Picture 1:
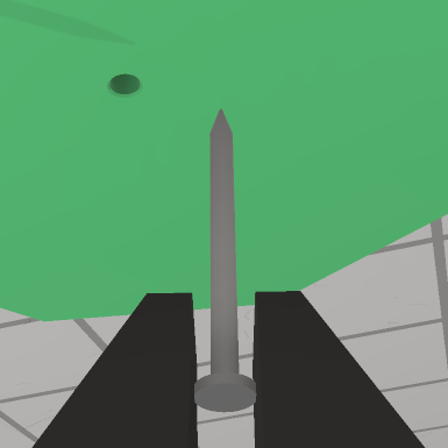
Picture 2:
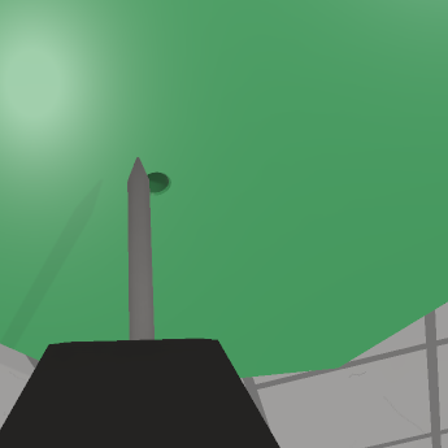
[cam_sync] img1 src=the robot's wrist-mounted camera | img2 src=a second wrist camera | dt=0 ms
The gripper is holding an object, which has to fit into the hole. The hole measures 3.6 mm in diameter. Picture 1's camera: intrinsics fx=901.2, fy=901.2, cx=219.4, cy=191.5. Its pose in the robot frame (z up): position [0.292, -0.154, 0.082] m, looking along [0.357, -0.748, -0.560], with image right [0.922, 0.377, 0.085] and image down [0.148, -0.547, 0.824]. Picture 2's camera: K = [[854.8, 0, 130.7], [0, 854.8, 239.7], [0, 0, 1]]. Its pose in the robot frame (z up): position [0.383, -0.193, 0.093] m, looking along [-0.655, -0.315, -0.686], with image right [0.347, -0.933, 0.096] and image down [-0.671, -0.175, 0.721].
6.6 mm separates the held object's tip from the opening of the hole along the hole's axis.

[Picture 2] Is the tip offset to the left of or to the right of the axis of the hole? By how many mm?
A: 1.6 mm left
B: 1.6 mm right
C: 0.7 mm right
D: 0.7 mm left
A
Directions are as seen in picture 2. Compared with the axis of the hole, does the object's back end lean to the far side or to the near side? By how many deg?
4 degrees to the far side
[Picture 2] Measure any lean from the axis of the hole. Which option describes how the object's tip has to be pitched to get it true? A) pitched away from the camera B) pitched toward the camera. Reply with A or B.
A
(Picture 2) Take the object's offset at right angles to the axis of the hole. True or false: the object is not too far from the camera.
True
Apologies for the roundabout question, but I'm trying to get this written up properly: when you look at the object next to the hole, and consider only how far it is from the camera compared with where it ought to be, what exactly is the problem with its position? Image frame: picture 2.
It's too close to the camera
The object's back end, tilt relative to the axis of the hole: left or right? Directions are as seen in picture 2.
Left
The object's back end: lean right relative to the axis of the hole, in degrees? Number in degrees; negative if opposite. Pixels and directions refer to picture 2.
-5
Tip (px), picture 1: [220, 110]
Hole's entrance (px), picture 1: [125, 86]
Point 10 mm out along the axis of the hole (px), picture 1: [127, 156]
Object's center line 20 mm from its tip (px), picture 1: [223, 261]
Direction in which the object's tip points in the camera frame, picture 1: [-0.01, -0.77, 0.63]
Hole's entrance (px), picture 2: [155, 184]
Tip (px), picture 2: [137, 158]
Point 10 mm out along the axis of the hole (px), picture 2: [165, 240]
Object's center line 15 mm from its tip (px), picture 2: [140, 262]
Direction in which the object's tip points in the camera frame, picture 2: [-0.01, -0.77, 0.63]
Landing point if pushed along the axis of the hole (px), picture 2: [132, 121]
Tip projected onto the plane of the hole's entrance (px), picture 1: [215, 64]
